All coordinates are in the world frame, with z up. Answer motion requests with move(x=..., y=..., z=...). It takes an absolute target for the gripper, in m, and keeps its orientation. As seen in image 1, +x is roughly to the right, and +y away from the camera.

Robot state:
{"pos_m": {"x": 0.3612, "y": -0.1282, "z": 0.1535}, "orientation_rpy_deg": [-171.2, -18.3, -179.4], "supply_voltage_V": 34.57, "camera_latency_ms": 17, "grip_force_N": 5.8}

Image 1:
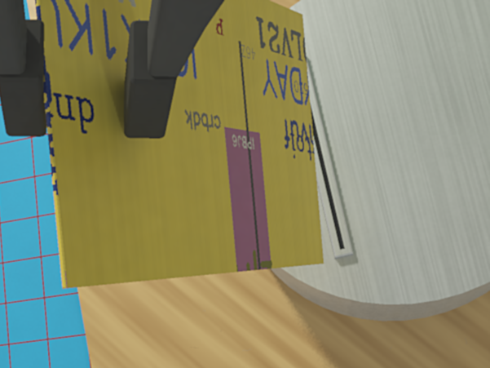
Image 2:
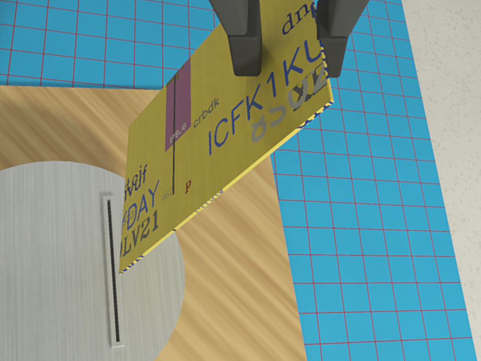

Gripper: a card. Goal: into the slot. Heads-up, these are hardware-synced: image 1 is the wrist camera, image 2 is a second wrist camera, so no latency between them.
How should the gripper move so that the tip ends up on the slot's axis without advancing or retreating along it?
move(x=0.3611, y=-0.1174, z=0.1535)
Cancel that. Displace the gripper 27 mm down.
move(x=0.3612, y=-0.1282, z=0.1265)
